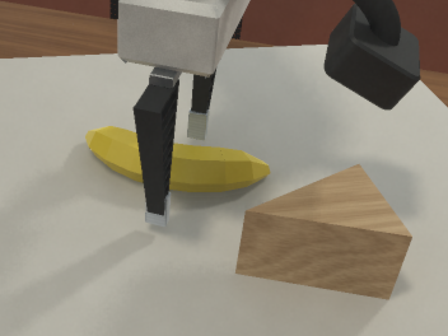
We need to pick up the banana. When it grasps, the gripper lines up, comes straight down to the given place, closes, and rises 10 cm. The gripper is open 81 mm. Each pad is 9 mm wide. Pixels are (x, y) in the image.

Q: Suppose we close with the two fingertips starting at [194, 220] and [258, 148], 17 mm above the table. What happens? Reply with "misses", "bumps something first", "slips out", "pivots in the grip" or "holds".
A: slips out
